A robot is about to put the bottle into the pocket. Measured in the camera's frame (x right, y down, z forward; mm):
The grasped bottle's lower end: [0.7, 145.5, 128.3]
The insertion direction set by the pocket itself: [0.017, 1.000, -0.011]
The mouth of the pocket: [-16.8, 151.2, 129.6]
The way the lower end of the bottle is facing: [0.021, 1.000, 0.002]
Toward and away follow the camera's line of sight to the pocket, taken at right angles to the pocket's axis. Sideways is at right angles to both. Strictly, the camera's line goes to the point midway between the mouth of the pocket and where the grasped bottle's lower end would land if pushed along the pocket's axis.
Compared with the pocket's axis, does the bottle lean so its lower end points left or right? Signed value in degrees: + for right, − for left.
0
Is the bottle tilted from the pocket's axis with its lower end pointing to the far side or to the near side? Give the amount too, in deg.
1° to the far side
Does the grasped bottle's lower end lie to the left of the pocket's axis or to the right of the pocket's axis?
Right
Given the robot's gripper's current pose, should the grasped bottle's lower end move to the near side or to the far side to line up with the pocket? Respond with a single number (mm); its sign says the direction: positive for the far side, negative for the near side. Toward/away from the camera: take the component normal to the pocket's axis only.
+3
